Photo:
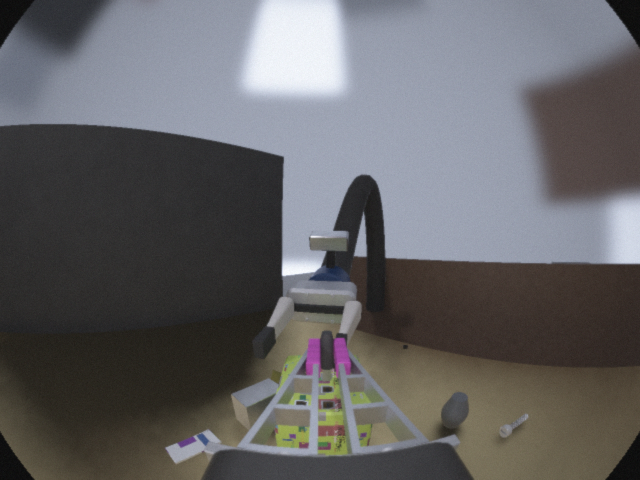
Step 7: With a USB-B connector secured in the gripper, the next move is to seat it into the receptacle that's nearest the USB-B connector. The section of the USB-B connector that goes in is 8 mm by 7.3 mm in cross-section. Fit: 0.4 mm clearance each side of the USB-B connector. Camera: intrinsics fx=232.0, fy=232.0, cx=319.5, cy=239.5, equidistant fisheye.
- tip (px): [326, 379]
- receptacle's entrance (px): [327, 389]
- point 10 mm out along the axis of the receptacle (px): [327, 380]
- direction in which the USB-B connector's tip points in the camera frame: [0.01, 1.00, -0.06]
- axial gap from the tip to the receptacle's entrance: 11 mm
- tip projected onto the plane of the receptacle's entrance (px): [326, 389]
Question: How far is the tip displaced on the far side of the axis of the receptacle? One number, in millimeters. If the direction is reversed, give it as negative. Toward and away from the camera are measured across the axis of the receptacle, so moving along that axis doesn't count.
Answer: 0
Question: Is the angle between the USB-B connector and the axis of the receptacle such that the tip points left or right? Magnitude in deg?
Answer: 1° right
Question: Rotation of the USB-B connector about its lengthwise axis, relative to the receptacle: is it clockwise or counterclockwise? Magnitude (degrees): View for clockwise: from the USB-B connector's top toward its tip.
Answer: Unclear from this view: probably between 32° clockwise and 11° counterclockwise. I'd look again from closer, or from another side.
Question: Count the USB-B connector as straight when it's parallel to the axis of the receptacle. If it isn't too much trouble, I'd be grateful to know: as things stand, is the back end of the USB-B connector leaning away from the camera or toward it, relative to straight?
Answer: Away
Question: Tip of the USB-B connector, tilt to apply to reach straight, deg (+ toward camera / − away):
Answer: -4°
